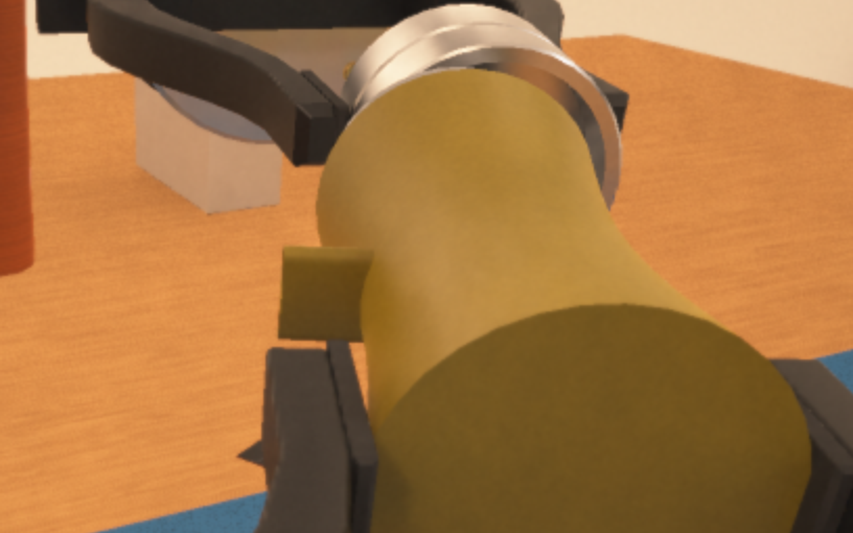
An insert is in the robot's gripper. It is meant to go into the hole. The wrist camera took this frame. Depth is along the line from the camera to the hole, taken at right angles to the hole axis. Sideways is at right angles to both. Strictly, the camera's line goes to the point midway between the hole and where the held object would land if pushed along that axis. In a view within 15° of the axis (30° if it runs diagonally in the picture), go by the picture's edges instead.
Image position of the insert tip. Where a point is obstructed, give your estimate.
[443, 181]
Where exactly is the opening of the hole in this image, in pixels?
[486, 180]
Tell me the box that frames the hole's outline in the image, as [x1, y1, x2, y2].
[368, 62, 605, 286]
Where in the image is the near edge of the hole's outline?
[430, 82]
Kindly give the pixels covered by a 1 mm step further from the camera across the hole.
7.0
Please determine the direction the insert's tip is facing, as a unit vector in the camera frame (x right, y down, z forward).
[0.03, -0.49, 0.87]
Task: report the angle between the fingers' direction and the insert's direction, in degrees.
2.5°
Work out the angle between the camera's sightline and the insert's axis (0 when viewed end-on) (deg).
22.1°
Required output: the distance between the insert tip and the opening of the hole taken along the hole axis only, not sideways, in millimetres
2 mm
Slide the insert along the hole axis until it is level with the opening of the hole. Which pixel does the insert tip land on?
[440, 175]
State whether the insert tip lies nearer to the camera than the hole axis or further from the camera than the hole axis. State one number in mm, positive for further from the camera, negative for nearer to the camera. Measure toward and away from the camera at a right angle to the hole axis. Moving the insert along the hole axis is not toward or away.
-4
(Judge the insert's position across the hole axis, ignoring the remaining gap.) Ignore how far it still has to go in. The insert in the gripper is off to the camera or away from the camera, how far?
To the camera, 4 mm.
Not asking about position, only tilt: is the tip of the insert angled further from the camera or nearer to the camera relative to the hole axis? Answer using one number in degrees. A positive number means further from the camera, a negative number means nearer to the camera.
+1.5
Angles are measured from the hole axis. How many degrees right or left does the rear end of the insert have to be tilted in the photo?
1.9° right.
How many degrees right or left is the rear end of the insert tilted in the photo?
1.9° left.
